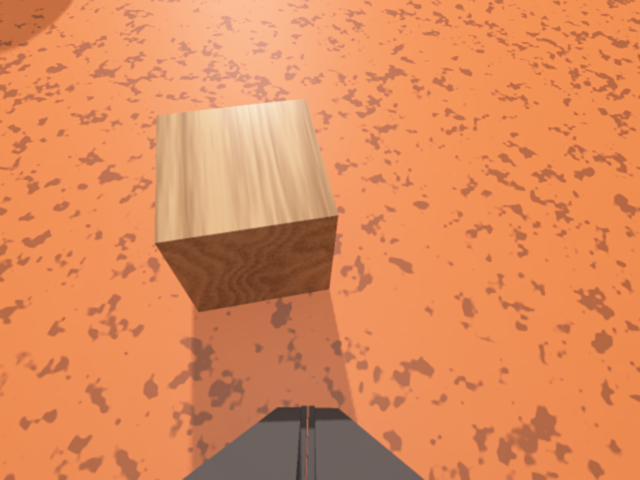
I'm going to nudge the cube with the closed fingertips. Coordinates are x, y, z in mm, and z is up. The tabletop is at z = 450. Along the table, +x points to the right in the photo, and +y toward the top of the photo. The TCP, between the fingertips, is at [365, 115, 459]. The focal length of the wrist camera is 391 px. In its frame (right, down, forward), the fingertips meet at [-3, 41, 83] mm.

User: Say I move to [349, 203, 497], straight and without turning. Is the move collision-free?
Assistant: No
